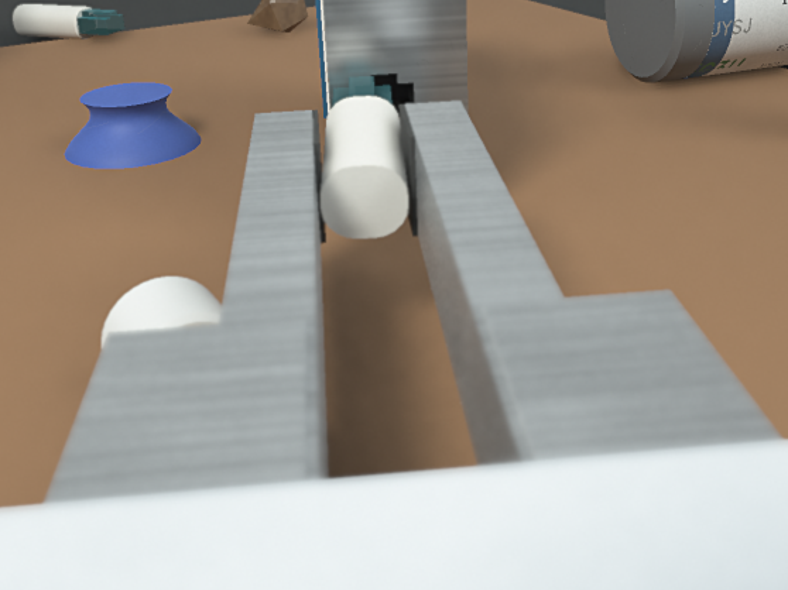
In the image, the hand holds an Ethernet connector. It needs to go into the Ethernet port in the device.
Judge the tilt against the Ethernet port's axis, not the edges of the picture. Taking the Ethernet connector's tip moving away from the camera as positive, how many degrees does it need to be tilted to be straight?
3°

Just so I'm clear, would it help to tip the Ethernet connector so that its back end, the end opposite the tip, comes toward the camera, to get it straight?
Yes

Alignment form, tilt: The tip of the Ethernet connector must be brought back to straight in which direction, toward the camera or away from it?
The tip must be brought back 3° away from the camera.

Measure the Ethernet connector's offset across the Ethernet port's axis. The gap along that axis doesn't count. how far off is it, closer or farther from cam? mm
closer, 1 mm

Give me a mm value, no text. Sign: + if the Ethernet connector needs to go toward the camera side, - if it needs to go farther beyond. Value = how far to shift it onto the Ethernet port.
-1

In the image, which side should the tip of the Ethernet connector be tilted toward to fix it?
Left

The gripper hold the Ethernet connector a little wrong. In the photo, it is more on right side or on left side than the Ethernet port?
Left side

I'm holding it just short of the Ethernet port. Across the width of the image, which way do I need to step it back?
To the right.
